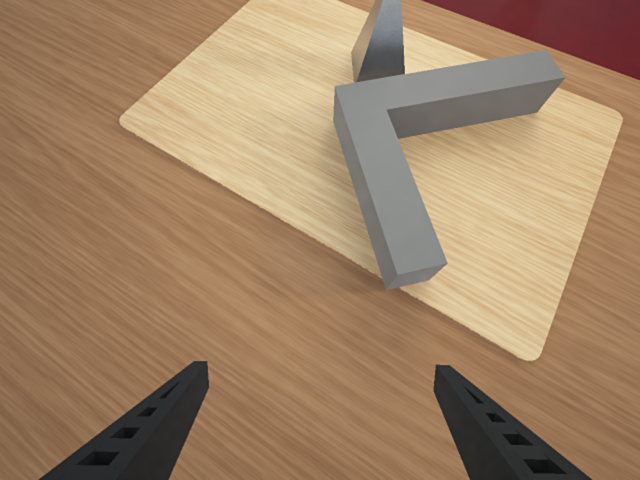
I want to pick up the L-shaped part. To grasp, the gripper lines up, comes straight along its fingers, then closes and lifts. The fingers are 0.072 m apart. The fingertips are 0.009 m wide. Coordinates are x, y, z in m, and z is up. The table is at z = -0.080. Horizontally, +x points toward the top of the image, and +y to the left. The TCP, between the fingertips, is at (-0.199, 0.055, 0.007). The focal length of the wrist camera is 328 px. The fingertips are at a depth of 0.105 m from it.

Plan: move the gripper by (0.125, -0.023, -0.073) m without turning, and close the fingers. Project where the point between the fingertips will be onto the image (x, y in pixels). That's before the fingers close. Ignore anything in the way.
(355, 175)

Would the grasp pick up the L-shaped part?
Yes.
